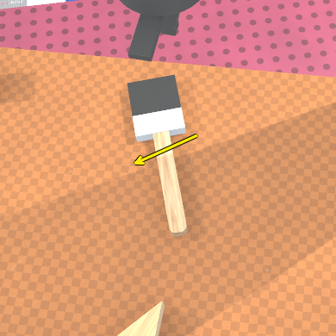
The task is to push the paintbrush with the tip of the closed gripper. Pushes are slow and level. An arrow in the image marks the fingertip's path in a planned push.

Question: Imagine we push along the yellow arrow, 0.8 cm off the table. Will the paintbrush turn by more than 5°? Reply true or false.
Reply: true

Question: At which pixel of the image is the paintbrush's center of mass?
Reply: [161, 135]

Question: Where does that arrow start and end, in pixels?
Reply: From [196, 135] to [135, 162]
